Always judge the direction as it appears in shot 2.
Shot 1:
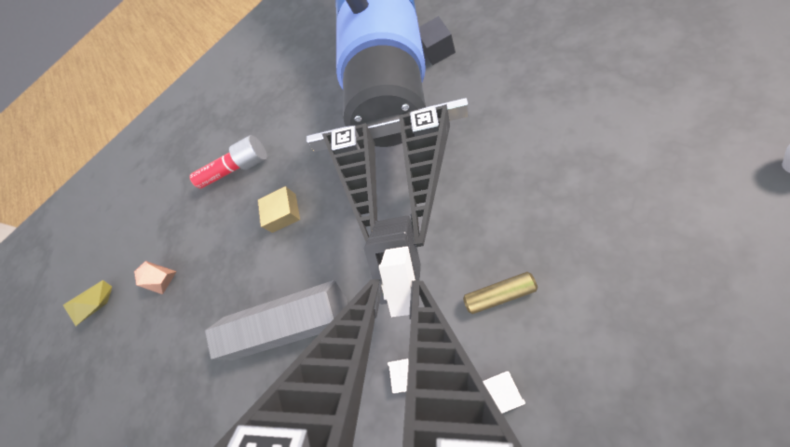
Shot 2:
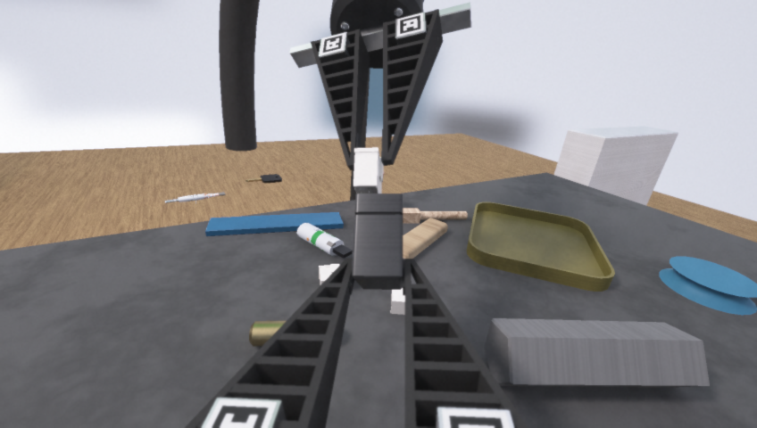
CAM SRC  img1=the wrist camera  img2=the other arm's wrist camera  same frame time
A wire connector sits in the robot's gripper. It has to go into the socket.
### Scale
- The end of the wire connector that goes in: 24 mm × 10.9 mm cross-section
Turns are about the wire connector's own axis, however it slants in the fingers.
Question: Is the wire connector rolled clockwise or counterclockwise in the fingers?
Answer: clockwise

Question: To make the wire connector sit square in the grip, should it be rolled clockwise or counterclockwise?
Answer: counterclockwise

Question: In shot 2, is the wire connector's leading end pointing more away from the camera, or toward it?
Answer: toward
